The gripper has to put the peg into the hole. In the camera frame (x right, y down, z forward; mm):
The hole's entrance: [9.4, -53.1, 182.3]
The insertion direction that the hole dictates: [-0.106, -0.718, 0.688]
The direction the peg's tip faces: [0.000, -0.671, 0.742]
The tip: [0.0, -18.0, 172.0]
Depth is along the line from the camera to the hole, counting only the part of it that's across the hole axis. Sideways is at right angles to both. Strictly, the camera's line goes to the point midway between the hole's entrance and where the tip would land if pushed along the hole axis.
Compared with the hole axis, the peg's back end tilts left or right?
left
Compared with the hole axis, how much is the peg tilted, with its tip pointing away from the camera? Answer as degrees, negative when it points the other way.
5
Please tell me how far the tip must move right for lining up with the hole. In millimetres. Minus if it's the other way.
15.8
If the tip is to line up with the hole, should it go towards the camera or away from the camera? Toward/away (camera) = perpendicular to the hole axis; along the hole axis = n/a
towards
